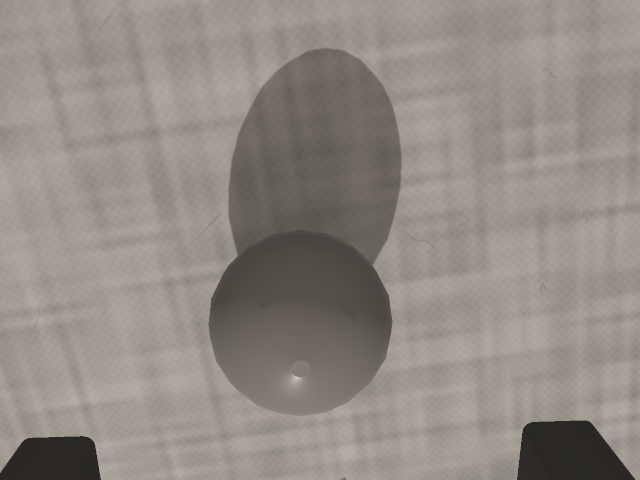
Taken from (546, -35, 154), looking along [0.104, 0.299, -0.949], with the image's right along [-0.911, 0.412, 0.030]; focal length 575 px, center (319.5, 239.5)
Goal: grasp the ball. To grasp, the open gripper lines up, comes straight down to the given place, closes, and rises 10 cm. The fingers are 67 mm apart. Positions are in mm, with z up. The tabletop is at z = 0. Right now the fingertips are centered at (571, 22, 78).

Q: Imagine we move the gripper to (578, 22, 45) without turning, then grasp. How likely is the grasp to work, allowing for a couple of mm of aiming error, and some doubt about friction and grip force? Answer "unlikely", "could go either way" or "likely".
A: unlikely

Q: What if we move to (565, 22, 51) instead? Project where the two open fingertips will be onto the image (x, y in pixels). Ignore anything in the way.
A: (168, 369) and (498, 359)

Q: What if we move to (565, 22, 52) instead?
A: (168, 371) and (501, 361)

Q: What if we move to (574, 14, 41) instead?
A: (125, 328) and (434, 320)
